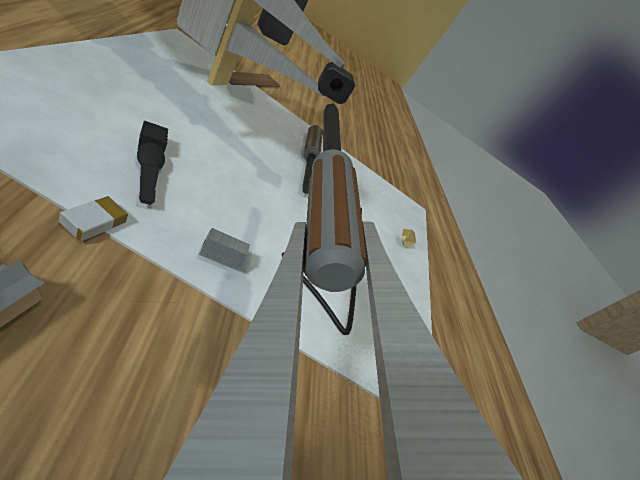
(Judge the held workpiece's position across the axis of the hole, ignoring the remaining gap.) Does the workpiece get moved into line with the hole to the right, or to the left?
right
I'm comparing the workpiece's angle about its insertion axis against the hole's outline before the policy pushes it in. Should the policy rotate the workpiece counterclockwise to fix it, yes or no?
No.
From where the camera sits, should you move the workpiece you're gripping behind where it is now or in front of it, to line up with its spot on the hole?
In front
